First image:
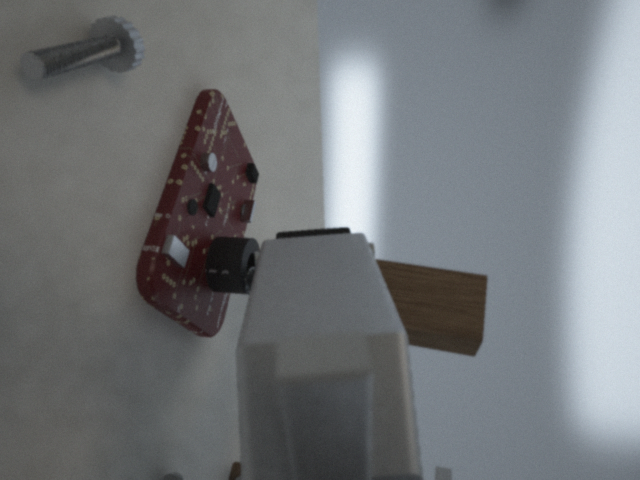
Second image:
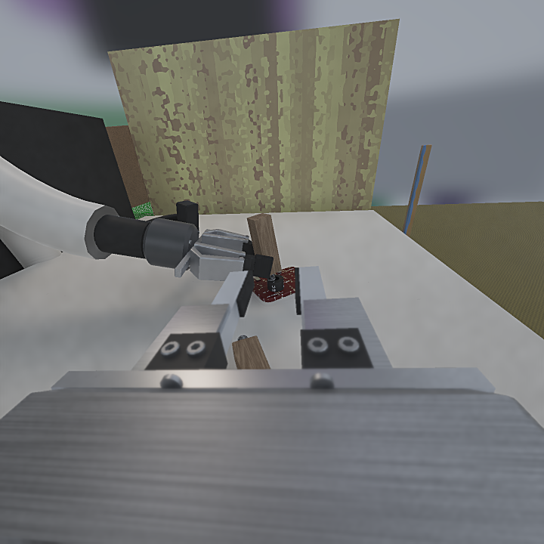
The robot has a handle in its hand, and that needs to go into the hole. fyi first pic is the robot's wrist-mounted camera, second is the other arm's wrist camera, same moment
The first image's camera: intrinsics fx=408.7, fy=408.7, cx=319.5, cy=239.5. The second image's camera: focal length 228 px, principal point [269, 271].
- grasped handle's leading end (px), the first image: [250, 279]
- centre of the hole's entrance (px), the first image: [251, 266]
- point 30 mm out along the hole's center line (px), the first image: [328, 271]
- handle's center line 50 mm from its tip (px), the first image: [381, 300]
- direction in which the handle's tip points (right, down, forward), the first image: [-0.95, -0.12, 0.29]
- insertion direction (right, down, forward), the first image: [-0.98, -0.05, 0.18]
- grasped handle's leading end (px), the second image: [271, 279]
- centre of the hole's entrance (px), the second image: [275, 278]
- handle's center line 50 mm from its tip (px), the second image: [264, 243]
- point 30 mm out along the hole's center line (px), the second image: [274, 257]
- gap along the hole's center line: 1 mm
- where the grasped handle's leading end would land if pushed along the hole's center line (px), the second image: [271, 279]
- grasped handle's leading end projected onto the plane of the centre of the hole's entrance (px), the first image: [248, 279]
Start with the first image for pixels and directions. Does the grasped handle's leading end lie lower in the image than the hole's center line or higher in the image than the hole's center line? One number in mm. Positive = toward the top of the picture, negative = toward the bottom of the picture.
-5
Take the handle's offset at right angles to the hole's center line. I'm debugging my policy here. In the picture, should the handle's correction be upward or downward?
Upward
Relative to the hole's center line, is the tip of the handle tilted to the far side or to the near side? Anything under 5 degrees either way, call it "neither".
far side
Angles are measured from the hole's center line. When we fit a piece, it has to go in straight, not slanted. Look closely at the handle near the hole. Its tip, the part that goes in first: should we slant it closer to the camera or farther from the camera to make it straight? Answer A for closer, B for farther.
A
